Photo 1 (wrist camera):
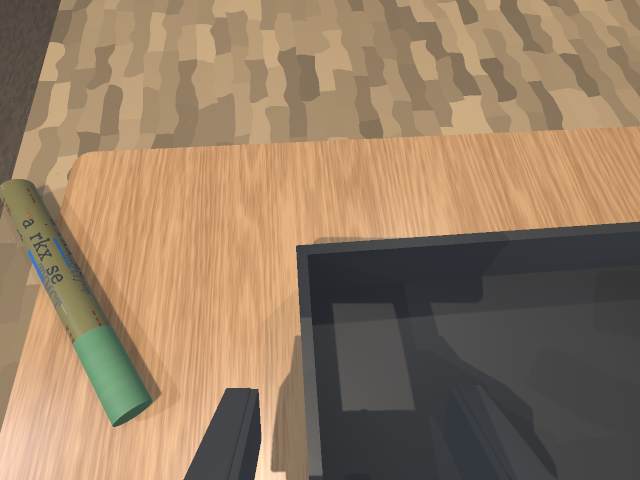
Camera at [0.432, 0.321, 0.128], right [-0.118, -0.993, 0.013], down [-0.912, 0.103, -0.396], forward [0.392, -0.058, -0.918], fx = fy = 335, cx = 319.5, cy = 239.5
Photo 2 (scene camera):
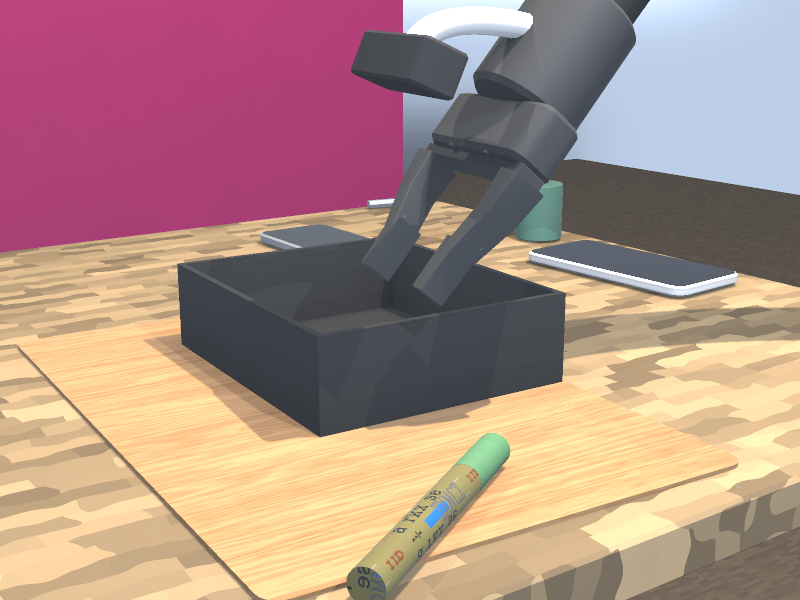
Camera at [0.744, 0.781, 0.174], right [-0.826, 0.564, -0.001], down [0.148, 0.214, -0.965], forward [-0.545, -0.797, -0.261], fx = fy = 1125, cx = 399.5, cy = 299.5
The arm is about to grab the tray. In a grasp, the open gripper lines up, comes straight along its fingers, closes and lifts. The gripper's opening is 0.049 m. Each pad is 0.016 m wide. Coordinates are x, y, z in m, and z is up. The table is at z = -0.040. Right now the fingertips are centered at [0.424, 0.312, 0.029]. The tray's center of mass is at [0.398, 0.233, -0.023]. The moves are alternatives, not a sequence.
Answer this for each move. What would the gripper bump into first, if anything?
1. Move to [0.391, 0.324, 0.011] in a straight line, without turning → Nothing
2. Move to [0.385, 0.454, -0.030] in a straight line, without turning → The tray
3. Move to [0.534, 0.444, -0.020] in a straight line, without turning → The tray
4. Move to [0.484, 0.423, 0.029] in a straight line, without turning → Nothing
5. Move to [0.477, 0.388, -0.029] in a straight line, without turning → The tray
